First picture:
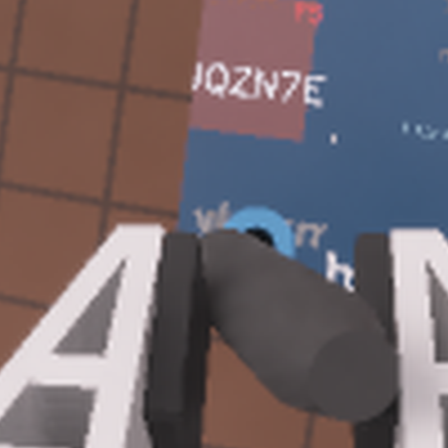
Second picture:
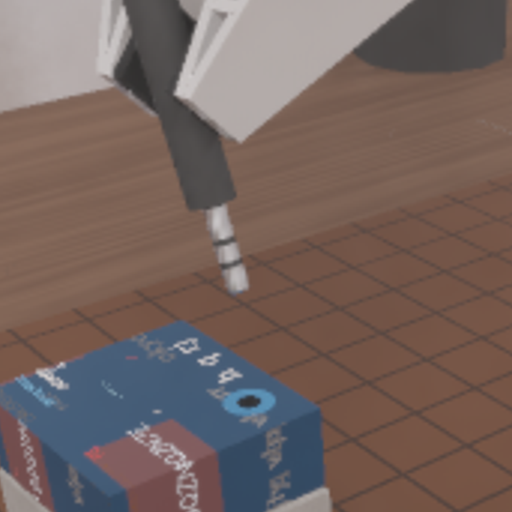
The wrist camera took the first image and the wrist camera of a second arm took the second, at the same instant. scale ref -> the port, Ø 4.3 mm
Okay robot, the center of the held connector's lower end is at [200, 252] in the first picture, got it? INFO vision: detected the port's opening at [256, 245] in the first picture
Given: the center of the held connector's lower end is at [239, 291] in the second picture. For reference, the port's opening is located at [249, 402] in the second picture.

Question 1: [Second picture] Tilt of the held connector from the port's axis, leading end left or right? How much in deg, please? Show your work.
Leading end at [239, 291]
30 mm back along its center line: [179, 94]
If it were straight, that would be at [221, 97]
The difference has a component of 42.0 px left
At about 7.02 px/mm, that's 42.0 / 7.02 = 6.0 mm
Its rear end leans asin(6.0 / 30) = 12° that way, so its leading end points right
Answer: Right, 12°
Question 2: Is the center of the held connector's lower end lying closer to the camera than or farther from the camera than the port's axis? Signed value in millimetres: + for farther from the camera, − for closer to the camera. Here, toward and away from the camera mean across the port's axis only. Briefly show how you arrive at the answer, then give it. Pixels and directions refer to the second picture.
Leading end at [239, 291], port at [249, 402]
Gap along the axis ≈ 22.3 mm
Pushed straight in, it lands at [251, 414]
Its miss has a component of 12.8 px closer to the camera
Scale that way ≈ 3.02 px/mm
Offset = 12.8 / 3.02 = 4.2 mm
Answer: -4.2
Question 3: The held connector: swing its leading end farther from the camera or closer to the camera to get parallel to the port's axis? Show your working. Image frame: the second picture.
If it were straight, the held connector would be seen about 65° from end-on
It's seen about 78° from end-on
Its rear end leans 78 - 65 = 13° farther from the camera, so its leading end points closer to the camera
Answer: Farther
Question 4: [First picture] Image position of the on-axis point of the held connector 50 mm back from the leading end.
[354, 375]
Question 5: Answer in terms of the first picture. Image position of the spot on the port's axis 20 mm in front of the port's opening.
[238, 273]
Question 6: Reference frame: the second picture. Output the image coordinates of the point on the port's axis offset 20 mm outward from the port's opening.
[238, 293]
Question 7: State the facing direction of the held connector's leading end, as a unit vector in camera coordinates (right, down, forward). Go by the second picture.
[0.23, 0.88, 0.42]
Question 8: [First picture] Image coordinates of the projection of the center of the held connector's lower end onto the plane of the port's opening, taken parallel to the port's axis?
[227, 223]
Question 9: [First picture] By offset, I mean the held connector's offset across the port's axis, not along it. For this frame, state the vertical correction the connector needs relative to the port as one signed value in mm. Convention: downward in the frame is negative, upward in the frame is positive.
-2.5 mm
